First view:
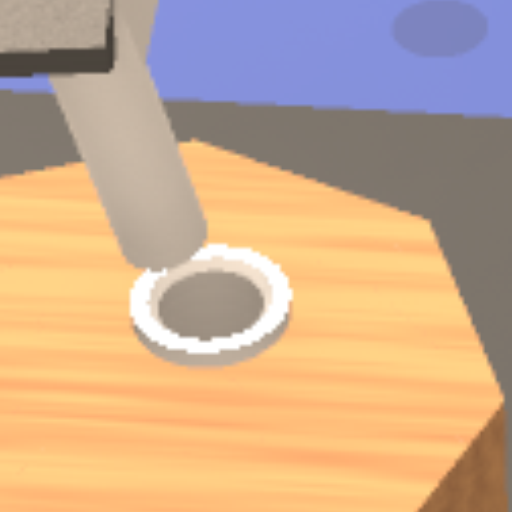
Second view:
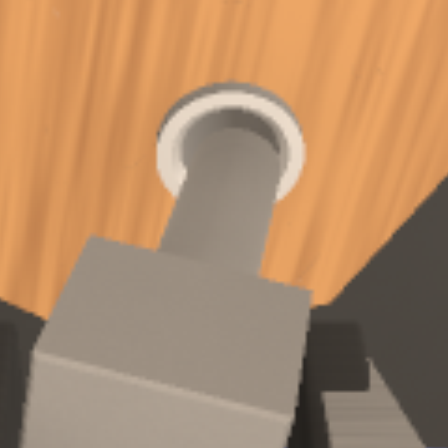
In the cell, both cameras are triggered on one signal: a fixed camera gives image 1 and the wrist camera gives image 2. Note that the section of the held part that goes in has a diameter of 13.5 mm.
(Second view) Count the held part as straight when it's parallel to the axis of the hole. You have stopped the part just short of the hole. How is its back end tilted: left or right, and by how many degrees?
Left, 9°

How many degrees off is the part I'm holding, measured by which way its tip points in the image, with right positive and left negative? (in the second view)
9°

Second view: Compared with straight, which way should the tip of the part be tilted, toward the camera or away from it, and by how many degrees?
Toward the camera, 11°

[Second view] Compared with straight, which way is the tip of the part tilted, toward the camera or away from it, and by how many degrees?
Away from the camera, 11°

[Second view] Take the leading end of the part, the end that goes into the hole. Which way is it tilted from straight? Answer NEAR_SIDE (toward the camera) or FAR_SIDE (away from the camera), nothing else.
FAR_SIDE

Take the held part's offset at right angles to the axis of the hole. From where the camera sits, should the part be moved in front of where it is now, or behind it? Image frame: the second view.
behind

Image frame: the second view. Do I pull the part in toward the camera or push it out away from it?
Push it out away from the camera, 5.8 mm.

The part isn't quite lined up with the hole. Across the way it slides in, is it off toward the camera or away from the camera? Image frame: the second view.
toward
